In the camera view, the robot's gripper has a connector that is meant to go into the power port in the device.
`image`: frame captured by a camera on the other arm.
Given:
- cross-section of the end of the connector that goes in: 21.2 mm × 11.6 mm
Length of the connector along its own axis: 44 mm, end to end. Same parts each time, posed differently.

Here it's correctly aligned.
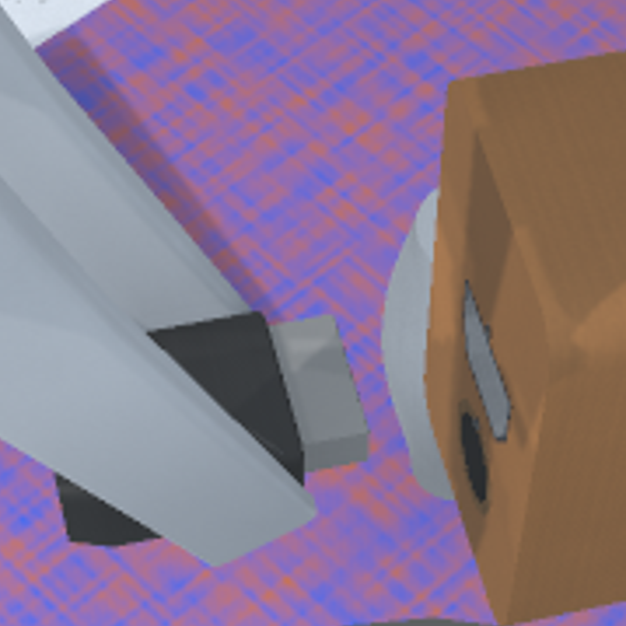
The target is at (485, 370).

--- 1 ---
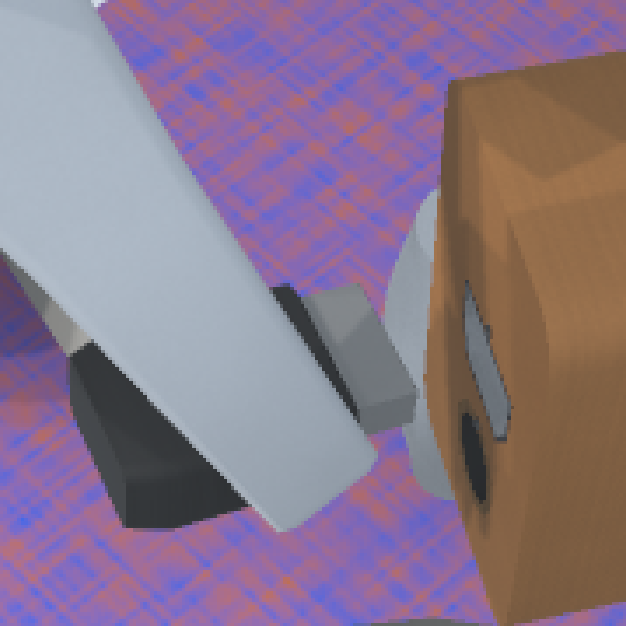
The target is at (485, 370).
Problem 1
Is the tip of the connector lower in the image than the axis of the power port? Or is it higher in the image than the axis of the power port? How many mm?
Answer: higher, 3.8 mm

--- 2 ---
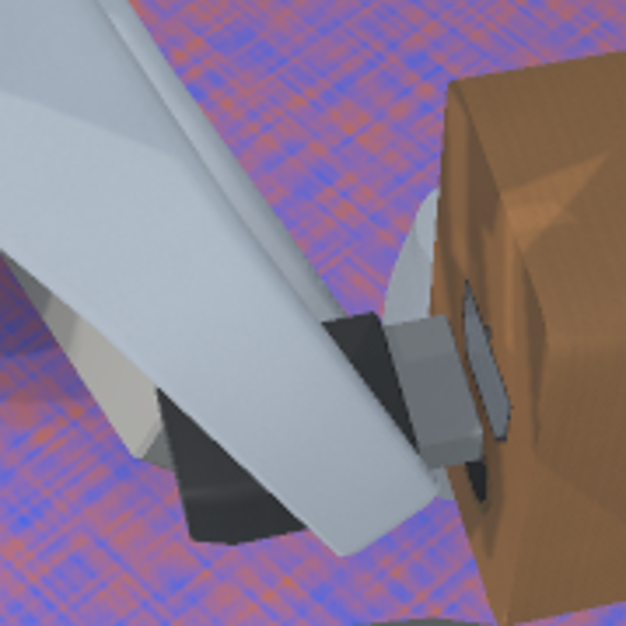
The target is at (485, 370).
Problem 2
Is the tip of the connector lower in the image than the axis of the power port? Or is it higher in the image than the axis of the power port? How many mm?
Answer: lower, 2.9 mm

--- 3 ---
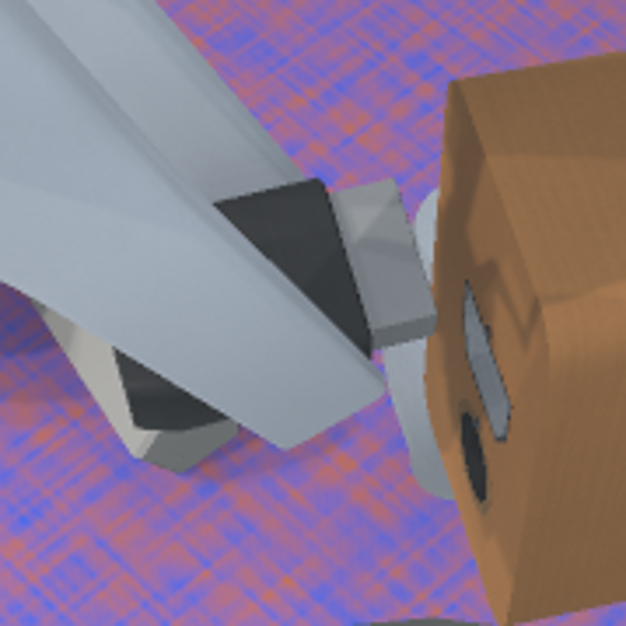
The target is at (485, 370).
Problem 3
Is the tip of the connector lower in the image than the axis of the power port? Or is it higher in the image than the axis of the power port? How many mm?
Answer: higher, 16.4 mm

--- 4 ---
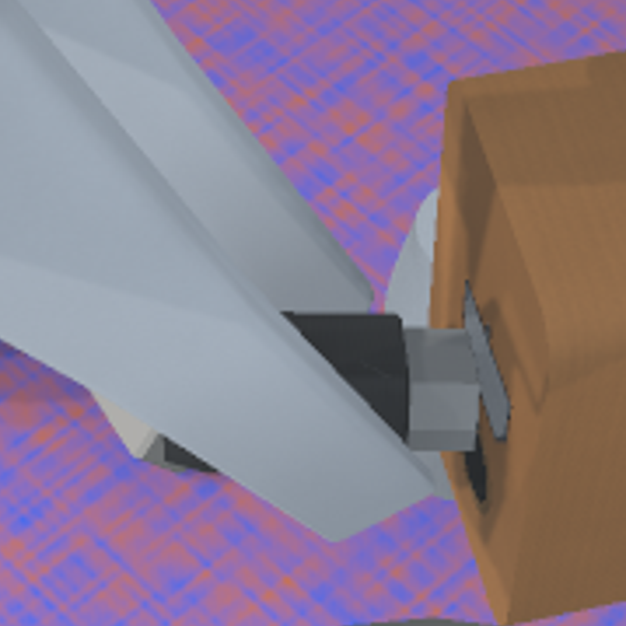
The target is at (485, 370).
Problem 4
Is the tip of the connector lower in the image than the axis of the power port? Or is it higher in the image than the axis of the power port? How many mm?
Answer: lower, 2.9 mm
